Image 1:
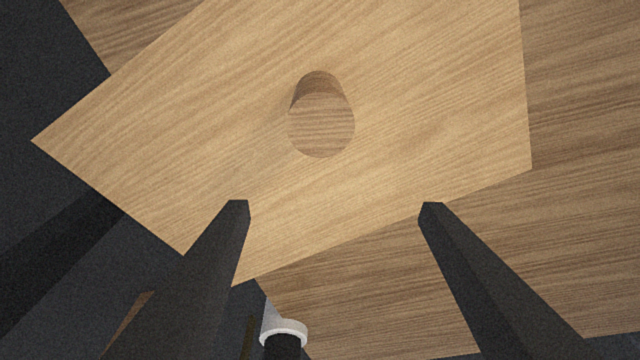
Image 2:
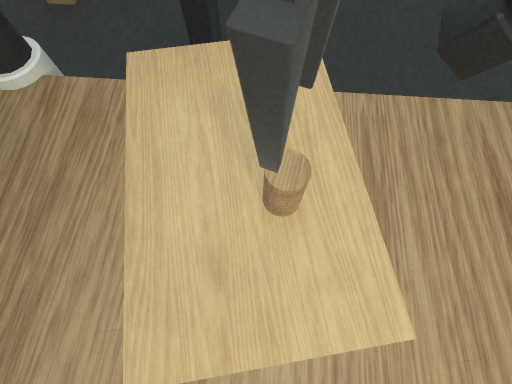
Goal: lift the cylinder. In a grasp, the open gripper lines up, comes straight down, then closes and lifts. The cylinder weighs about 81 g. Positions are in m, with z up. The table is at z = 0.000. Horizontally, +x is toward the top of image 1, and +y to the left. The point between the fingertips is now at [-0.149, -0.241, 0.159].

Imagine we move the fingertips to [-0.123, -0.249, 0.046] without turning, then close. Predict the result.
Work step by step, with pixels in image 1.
Open fingertips: [289, 83] and [383, 86]
Their height above the table: 0.046 m
Way in: clear.
The fingers overlap it by 0.034 m from their tips.
They meet a corner or a slope.
That's too steep for friction to hold.
Answer: It slips out as the fingers close.
